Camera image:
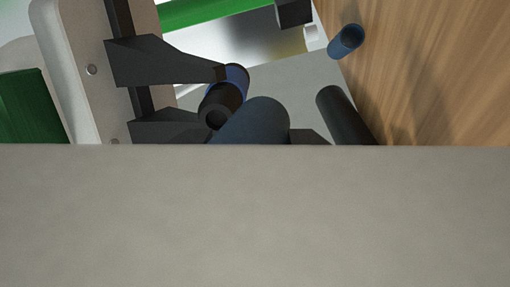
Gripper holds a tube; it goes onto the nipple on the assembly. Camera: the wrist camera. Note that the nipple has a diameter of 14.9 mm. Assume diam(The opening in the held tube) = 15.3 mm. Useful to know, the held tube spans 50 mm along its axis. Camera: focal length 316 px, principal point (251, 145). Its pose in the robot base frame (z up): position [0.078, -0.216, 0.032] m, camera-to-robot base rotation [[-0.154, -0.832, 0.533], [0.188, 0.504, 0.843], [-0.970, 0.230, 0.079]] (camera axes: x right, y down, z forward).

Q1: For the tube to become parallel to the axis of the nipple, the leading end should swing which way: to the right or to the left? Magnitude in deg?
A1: 7° left
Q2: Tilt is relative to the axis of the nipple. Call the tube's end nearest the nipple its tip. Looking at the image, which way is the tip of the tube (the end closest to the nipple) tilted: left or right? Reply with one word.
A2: right
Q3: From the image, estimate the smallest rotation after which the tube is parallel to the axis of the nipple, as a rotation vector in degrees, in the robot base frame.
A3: [2, -4, -8]
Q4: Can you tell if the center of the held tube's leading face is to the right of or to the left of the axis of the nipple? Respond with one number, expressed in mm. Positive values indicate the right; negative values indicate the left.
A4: 14.9
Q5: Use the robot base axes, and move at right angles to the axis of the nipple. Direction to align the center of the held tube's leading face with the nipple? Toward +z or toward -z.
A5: +z
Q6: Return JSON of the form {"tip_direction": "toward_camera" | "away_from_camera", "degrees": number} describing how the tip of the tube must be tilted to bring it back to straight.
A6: {"tip_direction": "toward_camera", "degrees": 5}
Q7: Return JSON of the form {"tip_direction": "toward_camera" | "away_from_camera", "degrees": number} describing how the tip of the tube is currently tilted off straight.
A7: {"tip_direction": "away_from_camera", "degrees": 5}
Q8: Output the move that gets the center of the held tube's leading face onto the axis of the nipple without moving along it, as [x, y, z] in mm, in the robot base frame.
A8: [2.9, -2.5, 14.8]
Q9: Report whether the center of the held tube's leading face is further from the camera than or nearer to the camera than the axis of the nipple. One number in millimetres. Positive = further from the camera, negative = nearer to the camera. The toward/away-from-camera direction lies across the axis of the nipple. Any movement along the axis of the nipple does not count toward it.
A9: -3.3
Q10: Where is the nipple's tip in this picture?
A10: (216, 120)
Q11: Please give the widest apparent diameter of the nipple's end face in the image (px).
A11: 35
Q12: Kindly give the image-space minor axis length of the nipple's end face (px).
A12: 32
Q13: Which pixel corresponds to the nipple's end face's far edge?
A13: (213, 135)
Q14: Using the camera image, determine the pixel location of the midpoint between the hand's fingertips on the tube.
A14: (250, 141)
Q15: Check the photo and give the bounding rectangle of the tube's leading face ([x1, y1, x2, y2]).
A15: [235, 96, 290, 149]
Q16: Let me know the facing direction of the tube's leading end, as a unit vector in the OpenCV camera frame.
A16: [0.14, -0.31, 0.94]
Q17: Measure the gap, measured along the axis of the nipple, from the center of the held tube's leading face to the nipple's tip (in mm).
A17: 2.6
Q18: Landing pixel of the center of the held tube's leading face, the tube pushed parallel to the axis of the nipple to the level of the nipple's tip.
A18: (262, 120)
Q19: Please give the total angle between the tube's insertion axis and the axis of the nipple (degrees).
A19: 9
